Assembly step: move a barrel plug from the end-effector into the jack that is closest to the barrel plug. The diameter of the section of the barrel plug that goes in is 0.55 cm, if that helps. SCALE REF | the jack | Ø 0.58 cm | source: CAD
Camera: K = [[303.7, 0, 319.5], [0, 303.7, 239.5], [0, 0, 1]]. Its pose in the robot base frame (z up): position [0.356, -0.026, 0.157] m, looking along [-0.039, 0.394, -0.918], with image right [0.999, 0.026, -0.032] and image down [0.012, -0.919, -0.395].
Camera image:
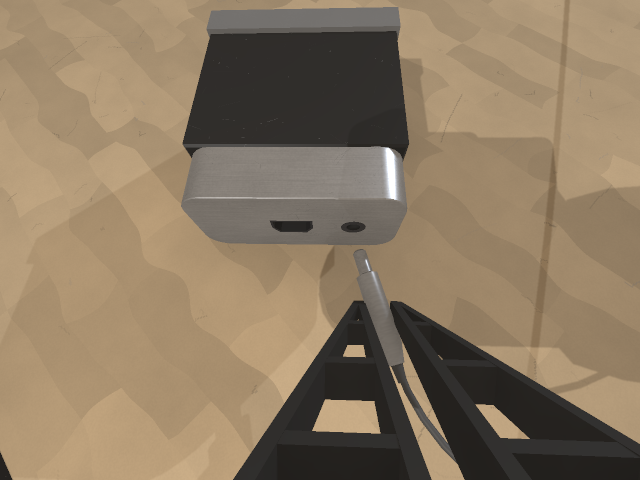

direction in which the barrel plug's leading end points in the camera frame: [-0.25, -0.88, 0.40]
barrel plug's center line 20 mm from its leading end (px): (374, 297)
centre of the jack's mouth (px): (353, 227)
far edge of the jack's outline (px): (353, 230)
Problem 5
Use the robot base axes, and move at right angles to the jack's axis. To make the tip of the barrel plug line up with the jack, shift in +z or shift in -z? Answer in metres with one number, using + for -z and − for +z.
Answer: -0.0011
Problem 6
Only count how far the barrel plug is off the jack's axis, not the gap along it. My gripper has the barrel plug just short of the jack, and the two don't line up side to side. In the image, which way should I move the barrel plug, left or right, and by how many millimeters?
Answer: Left, 2.1 mm
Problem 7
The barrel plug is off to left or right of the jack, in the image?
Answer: Right
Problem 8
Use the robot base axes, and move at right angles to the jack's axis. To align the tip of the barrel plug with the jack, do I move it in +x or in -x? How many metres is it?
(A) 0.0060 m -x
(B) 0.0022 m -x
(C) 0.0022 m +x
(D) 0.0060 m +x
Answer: B
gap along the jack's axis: 0.0104 m
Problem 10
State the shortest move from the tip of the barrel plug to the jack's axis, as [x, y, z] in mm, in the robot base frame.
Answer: [-2.2, 0.0, 1.1]
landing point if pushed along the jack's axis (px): (358, 228)
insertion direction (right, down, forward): [0.03, -0.92, 0.39]
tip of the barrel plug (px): (358, 251)
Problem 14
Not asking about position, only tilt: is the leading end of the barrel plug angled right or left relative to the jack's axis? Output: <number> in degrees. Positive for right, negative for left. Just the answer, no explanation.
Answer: -16
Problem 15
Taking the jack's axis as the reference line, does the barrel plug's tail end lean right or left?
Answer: right
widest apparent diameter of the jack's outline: 14 px
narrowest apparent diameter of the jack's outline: 6 px
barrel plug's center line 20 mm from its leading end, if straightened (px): (360, 298)
